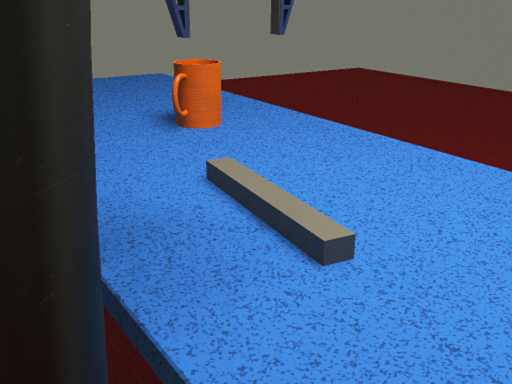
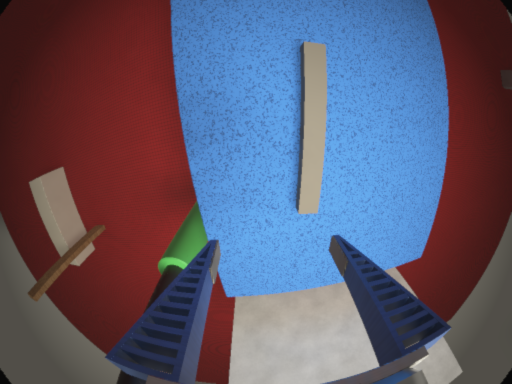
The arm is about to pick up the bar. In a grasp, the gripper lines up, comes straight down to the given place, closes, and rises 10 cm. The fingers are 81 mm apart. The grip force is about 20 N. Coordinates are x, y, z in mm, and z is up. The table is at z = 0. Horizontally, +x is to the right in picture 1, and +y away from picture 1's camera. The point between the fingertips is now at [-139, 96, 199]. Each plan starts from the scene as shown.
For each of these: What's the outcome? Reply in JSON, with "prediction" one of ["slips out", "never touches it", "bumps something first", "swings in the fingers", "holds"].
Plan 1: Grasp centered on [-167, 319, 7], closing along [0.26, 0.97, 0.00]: {"prediction": "slips out"}
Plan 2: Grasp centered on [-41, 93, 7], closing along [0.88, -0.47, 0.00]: {"prediction": "bumps something first"}
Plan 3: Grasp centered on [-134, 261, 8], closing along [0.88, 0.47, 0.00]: {"prediction": "holds"}
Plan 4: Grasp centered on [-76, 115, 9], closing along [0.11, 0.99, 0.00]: {"prediction": "bumps something first"}
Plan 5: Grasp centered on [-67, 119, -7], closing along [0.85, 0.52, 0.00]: {"prediction": "bumps something first"}
